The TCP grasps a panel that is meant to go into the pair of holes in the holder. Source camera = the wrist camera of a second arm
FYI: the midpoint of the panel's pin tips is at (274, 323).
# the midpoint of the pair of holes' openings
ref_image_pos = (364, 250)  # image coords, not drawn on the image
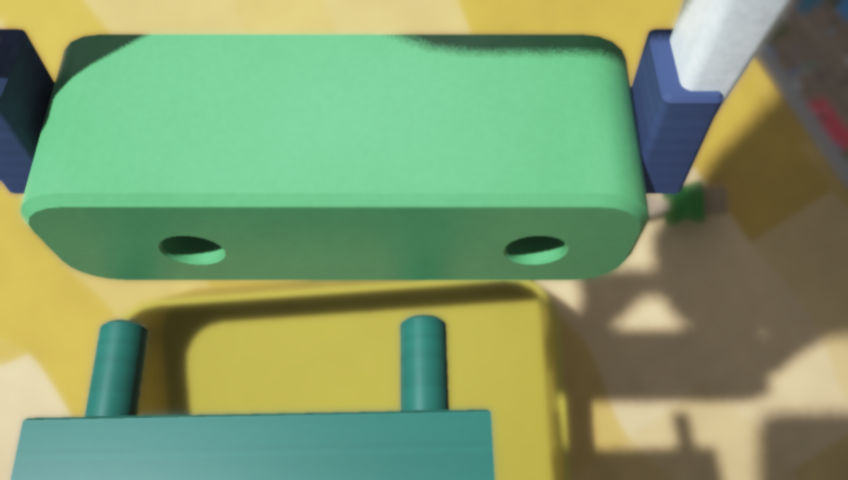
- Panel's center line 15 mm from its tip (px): (266, 441)
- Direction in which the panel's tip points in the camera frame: [-0.02, -0.90, 0.43]
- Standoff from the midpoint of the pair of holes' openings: 2.3 mm
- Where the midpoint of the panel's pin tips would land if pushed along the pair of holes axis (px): (276, 306)
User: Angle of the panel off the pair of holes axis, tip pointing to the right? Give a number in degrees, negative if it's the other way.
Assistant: -1.4
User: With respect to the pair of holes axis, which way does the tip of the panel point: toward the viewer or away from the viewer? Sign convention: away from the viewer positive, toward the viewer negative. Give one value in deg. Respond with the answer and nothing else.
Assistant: -1.0
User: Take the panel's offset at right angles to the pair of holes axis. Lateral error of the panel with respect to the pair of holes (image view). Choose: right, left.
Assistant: Left
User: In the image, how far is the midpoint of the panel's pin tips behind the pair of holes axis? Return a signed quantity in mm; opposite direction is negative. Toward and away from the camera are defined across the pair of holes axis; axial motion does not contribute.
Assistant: 18.0
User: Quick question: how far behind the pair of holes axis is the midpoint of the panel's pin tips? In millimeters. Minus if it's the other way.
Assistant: 18.0
